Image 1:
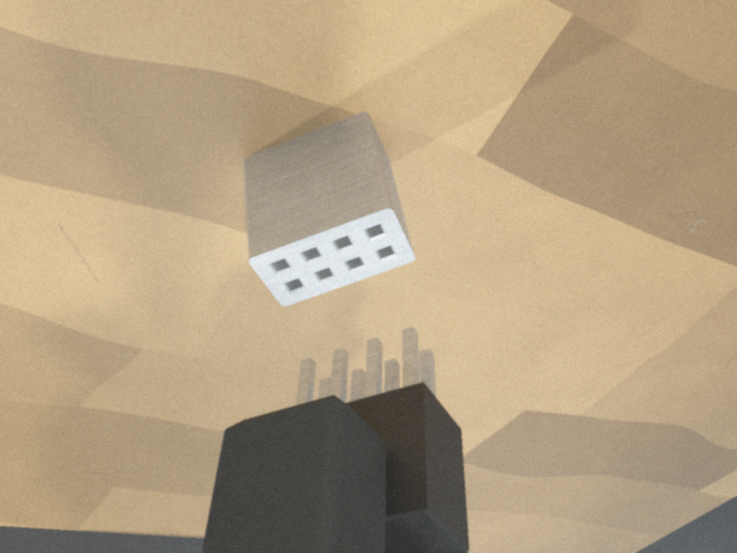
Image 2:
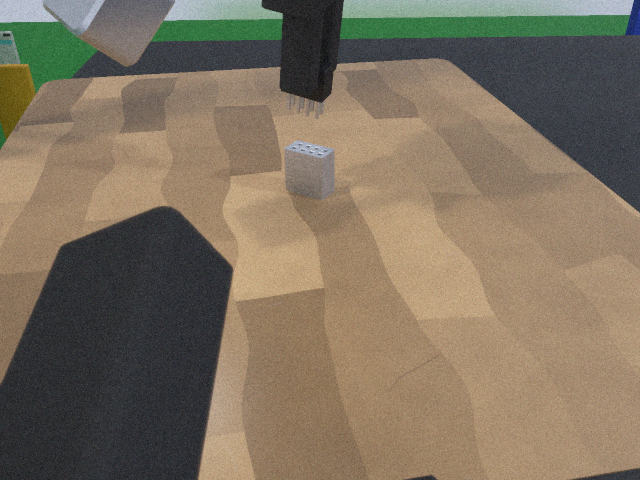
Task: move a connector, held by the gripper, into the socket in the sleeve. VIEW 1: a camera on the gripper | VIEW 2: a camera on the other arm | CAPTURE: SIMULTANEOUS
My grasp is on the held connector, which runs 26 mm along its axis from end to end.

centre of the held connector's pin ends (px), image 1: (366, 357)
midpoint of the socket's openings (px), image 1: (333, 260)
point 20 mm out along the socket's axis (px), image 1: (351, 369)
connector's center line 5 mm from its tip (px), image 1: (365, 388)
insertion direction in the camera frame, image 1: [-0.14, -0.75, 0.65]
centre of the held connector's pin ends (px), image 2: (304, 111)
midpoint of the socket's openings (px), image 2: (309, 148)
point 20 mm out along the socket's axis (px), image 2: (308, 110)
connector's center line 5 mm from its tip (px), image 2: (305, 102)
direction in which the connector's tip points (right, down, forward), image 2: [-0.08, 0.75, 0.66]
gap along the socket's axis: 19.0 mm
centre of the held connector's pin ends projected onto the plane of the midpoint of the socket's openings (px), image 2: (305, 147)
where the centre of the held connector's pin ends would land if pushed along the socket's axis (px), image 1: (348, 254)
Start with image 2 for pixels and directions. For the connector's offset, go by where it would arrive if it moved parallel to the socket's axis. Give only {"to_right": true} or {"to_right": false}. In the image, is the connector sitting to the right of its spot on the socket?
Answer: {"to_right": false}
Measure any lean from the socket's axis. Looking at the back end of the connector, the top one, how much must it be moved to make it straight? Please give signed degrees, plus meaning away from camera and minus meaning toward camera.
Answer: +9.2°
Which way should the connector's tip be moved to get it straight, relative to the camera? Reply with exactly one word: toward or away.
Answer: toward
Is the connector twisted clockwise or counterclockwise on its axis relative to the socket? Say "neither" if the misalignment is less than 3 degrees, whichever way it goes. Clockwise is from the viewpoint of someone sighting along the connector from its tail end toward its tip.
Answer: counterclockwise
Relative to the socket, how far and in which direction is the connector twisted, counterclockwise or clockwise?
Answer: It's twisted 8.1° counterclockwise.
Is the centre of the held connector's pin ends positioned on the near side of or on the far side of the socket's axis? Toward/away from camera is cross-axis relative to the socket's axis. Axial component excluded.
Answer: far side
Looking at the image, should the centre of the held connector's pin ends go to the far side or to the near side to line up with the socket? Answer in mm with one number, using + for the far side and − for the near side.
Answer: -1.3
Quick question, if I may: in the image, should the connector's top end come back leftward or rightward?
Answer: It should come back 4.8° leftward.
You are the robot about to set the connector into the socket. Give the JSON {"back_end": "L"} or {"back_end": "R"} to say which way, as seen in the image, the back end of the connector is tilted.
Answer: {"back_end": "R"}
